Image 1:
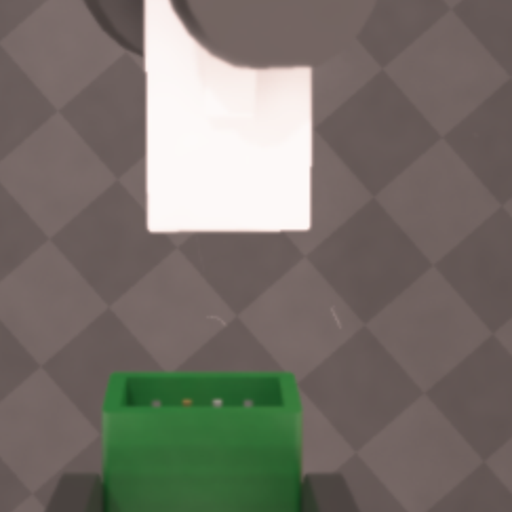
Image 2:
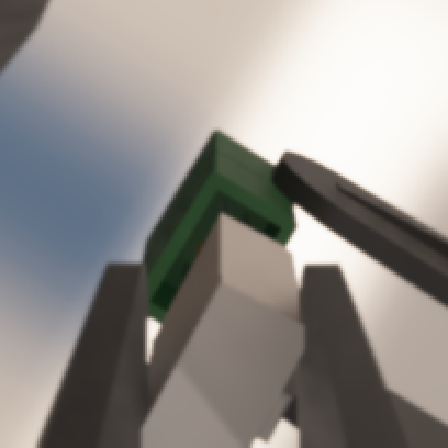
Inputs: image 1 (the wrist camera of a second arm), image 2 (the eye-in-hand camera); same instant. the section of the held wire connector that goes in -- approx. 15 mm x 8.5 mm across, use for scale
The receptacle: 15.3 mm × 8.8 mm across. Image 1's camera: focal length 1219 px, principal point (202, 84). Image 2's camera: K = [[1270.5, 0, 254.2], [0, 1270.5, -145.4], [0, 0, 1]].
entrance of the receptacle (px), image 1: (202, 391)
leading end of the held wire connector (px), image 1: (225, 222)
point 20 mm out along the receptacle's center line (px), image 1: (202, 186)
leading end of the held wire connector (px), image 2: (222, 295)
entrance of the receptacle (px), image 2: (215, 264)
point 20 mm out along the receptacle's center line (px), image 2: (214, 328)
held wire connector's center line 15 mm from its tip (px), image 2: (222, 351)
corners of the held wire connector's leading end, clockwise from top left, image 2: (221, 212), (293, 250), (224, 378), (152, 339)
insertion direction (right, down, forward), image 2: [-0.02, 0.00, 1.00]
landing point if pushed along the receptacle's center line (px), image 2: (223, 246)
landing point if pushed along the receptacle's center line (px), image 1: (225, 390)

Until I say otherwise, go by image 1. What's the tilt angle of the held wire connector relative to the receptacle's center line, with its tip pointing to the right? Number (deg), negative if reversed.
0

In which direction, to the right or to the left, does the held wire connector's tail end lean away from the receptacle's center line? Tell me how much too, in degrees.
0°

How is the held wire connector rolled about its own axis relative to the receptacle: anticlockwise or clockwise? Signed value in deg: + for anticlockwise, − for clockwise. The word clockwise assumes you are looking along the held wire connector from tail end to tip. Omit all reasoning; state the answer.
3

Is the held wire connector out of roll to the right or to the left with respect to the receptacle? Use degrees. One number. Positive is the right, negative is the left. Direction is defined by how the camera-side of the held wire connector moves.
3

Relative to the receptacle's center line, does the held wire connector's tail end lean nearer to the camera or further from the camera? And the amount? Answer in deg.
0°

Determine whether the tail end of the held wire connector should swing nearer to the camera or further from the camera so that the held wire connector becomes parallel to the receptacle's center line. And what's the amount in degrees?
0°

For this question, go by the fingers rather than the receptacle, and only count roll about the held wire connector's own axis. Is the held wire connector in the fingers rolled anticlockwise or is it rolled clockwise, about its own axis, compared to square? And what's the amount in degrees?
clockwise, 28°

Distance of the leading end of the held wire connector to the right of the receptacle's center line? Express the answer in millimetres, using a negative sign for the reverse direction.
2.3

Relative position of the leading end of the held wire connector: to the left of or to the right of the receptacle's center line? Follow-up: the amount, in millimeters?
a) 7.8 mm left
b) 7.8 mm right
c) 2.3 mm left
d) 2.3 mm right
d

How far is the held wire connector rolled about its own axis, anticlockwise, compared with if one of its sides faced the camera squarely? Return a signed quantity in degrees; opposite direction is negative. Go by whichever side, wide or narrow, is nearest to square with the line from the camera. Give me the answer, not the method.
4

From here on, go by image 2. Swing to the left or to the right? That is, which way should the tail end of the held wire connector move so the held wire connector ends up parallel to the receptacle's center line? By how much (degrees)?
0°

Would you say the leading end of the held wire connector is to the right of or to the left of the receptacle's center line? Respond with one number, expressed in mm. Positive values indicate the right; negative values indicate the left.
0.8

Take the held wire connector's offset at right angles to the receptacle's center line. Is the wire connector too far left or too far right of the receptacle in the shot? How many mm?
Right, 0.8 mm
